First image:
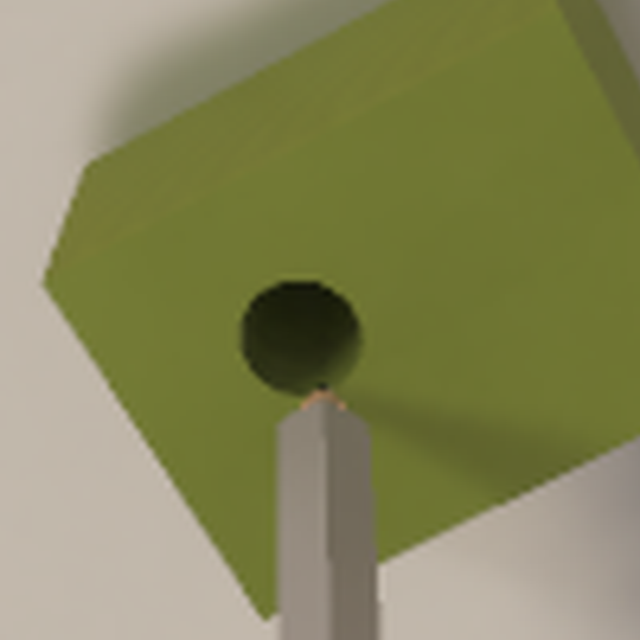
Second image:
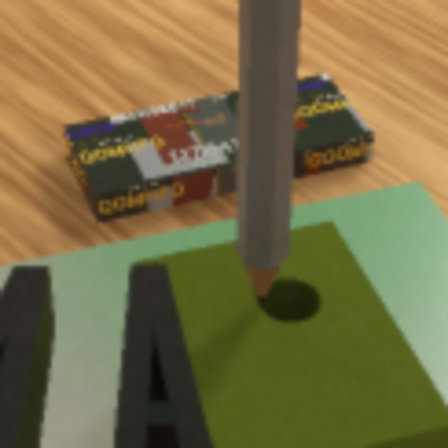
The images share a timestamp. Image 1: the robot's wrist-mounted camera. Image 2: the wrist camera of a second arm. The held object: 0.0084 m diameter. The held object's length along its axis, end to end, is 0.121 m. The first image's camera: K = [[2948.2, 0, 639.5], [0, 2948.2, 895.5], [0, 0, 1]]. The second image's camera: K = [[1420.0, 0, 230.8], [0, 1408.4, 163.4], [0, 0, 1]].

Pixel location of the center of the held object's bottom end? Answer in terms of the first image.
(322, 389)
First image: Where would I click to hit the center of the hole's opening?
(301, 338)
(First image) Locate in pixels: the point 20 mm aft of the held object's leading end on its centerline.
(325, 491)
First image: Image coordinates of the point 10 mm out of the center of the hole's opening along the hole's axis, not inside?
(294, 385)
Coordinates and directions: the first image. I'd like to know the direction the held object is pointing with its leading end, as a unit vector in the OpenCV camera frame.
[-0.10, -0.54, 0.83]
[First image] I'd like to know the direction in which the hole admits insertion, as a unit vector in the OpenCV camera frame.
[-0.04, -0.53, 0.85]
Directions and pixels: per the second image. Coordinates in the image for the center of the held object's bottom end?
(260, 302)
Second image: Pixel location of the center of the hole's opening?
(289, 300)
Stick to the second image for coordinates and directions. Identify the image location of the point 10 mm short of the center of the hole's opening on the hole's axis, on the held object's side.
(293, 254)
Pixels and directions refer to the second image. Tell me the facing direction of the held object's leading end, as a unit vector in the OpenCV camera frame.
[-0.01, 0.75, 0.66]
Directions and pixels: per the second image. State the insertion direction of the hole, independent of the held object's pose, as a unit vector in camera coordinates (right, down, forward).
[-0.03, 0.79, 0.62]
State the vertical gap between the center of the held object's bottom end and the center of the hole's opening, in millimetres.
0
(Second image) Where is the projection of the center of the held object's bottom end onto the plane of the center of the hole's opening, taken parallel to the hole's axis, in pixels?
(260, 303)
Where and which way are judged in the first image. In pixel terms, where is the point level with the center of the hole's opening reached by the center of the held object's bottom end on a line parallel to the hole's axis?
(322, 388)
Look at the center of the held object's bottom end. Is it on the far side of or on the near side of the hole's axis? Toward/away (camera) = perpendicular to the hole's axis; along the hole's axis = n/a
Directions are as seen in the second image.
Near side
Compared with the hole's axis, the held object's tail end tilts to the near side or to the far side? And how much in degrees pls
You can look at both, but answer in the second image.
3° to the near side
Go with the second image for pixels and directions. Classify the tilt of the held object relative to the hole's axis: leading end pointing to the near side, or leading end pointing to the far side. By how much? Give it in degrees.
3° to the far side
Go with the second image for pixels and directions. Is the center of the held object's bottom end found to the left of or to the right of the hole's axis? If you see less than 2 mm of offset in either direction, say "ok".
Left
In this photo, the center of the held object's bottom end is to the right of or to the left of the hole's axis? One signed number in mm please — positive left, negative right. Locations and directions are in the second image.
5
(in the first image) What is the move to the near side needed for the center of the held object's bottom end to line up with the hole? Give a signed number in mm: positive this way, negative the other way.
4
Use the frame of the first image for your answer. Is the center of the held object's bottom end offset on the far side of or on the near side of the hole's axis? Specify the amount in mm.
4 mm to the far side
